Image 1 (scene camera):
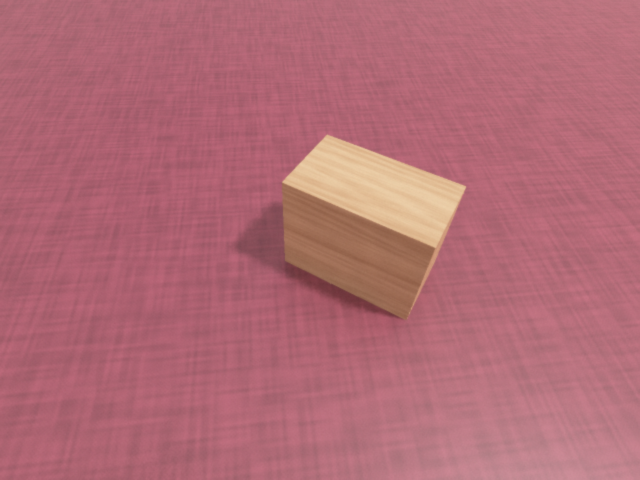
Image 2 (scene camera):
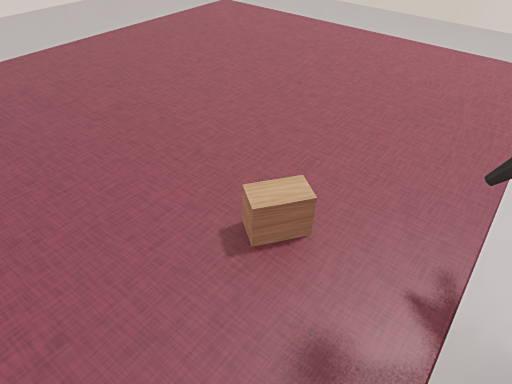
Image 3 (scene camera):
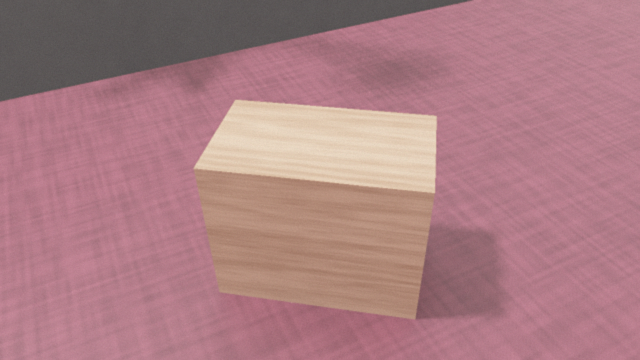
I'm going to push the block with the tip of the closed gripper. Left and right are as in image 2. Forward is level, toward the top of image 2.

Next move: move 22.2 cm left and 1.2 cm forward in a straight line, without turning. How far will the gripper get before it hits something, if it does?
All the way
